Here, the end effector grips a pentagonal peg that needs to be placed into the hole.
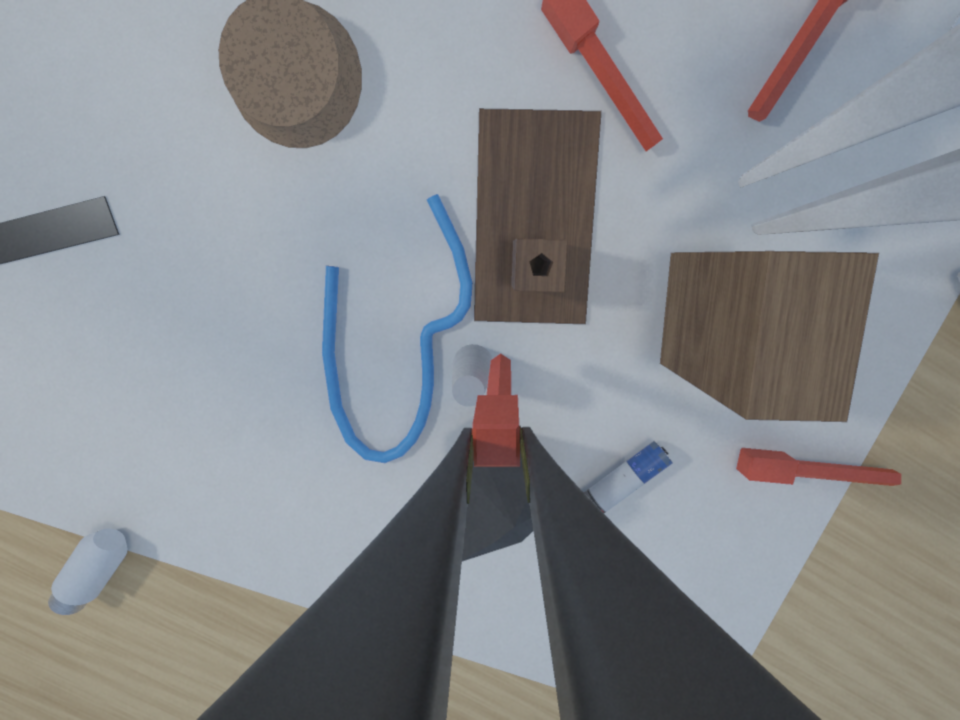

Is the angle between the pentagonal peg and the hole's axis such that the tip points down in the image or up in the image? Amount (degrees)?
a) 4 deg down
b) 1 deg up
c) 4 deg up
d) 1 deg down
c

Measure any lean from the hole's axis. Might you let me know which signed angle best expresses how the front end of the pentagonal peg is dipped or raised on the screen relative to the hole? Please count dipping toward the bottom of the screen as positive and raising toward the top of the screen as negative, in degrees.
-4°

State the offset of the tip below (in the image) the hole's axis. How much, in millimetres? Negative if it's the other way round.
+41.0
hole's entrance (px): (541, 265)
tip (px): (500, 363)
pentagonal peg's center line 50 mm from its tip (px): (498, 407)
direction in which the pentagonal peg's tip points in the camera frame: [0.06, -0.28, 0.96]
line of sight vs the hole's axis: 6 deg

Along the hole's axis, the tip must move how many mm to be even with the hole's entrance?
Hard to tell when looking along the axis: about 0 to 18 mm. A look from the side would help.
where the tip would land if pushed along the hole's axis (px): (500, 363)
